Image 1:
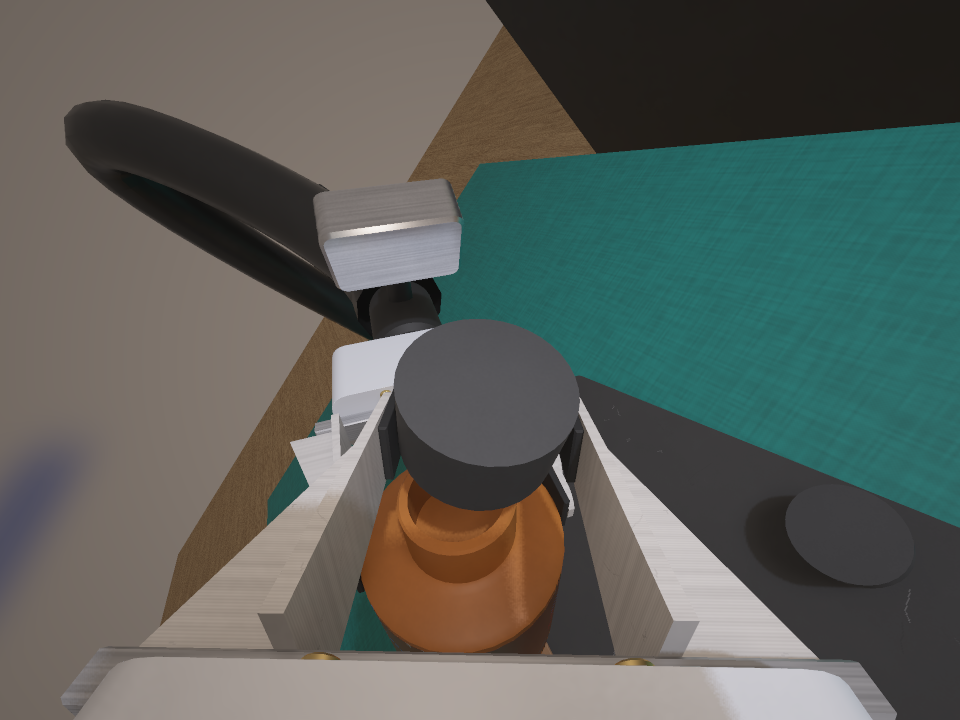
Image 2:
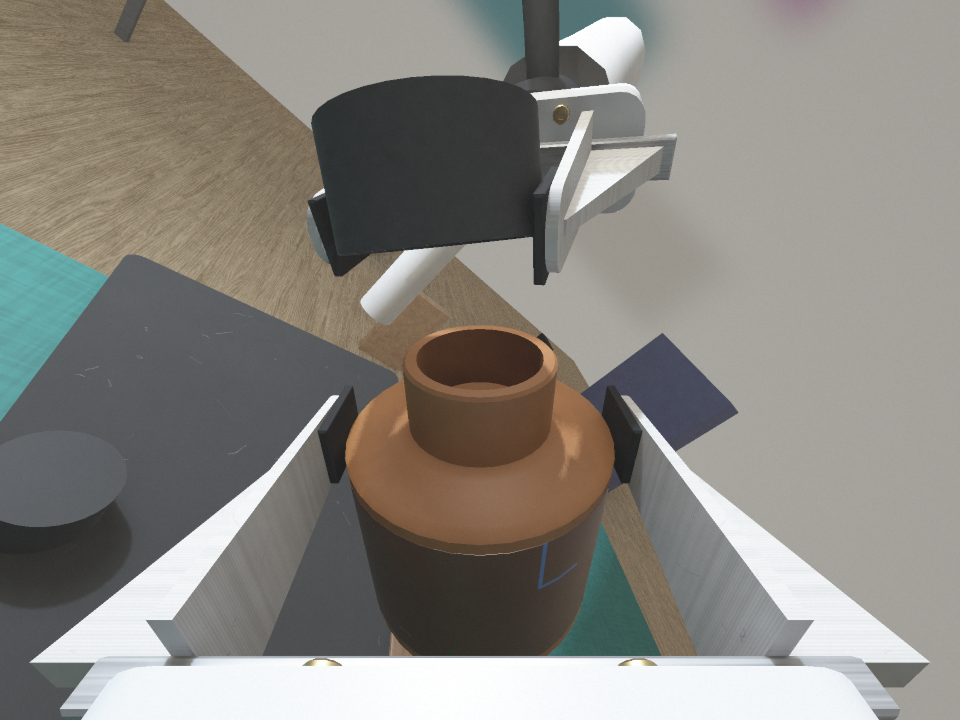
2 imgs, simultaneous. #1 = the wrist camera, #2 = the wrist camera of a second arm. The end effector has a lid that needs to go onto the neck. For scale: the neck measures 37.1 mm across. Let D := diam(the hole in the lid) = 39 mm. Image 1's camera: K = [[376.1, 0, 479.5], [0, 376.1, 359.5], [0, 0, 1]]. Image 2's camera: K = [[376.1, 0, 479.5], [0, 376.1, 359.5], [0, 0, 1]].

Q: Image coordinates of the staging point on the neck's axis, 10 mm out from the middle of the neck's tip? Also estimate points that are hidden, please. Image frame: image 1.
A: [453, 473]
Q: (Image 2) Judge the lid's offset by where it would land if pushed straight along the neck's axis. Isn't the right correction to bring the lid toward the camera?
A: Yes
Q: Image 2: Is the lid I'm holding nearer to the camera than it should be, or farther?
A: It's farther than it should be.
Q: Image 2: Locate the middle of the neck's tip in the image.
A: [480, 355]
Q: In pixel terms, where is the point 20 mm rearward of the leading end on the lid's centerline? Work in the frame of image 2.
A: [429, 138]
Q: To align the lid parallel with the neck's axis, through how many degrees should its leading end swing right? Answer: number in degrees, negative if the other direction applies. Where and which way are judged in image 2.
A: -5
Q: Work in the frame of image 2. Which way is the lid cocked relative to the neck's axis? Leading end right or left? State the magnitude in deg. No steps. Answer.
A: right, 5 deg
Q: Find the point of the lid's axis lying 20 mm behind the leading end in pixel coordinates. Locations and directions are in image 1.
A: [487, 387]
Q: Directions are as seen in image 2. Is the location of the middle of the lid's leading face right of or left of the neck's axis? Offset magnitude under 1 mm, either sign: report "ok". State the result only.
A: left
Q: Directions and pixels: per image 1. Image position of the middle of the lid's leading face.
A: [477, 433]
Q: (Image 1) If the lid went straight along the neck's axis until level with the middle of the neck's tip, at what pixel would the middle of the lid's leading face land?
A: [481, 488]
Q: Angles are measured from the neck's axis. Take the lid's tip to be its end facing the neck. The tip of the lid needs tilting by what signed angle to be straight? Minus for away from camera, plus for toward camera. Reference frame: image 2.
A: -13°
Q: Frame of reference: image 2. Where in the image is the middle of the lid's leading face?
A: [442, 245]
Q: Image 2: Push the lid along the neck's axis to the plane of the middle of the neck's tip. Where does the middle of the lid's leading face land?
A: [447, 353]
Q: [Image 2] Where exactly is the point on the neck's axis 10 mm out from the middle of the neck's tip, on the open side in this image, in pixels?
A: [480, 316]
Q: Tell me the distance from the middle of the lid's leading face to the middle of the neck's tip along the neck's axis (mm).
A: 26 mm
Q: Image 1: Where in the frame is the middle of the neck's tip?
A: [456, 493]
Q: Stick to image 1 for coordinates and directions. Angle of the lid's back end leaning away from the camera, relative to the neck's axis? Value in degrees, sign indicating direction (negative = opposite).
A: -11
